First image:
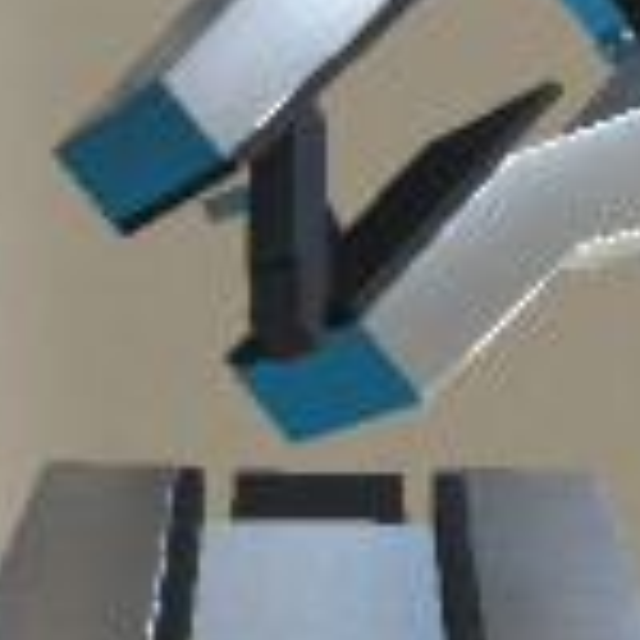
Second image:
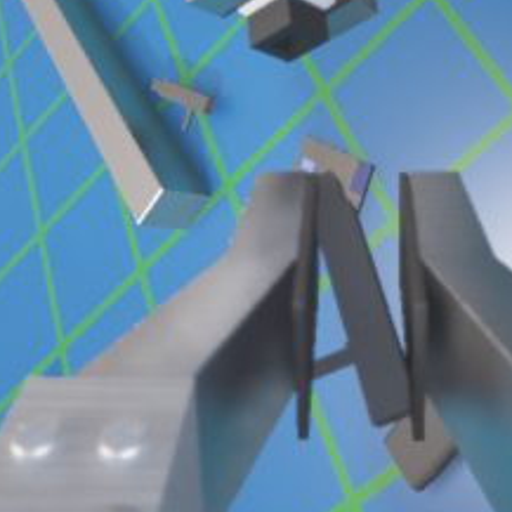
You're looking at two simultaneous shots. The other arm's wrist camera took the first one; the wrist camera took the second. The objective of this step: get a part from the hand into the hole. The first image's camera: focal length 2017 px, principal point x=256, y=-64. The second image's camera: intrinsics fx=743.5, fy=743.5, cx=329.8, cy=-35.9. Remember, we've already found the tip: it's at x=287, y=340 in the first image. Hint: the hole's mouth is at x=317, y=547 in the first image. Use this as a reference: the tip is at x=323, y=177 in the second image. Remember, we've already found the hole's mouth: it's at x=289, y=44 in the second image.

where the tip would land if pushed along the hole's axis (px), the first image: x=280, y=518
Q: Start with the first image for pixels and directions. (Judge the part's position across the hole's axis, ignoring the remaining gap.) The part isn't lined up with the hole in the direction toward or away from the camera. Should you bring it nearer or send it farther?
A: Farther
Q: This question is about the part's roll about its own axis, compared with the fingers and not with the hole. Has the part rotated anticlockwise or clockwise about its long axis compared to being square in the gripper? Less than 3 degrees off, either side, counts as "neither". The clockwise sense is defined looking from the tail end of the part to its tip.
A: anticlockwise
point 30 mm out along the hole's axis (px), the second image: x=307, y=200
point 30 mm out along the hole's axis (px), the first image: x=319, y=344
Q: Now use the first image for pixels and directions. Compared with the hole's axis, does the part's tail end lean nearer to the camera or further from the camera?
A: nearer
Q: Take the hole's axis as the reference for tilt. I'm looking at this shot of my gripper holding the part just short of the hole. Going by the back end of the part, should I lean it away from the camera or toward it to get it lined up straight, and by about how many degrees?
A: Away from the camera, 11°
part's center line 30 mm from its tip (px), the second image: x=381, y=363
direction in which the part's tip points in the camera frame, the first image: [-0.02, 0.43, -0.90]
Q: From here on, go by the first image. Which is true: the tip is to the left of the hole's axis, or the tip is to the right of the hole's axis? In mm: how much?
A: left, 3 mm
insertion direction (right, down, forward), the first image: [-0.03, 0.25, -0.97]
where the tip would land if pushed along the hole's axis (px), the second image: x=306, y=43
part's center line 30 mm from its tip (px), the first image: x=288, y=138
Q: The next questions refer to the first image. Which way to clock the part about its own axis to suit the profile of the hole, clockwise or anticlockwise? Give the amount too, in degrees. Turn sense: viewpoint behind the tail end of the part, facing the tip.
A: anticlockwise, 26 degrees
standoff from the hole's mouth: 26 mm
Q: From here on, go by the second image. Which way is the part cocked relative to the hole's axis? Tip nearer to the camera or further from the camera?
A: further
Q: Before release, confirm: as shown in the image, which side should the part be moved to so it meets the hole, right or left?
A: Left
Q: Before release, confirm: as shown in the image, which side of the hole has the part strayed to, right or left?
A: Right
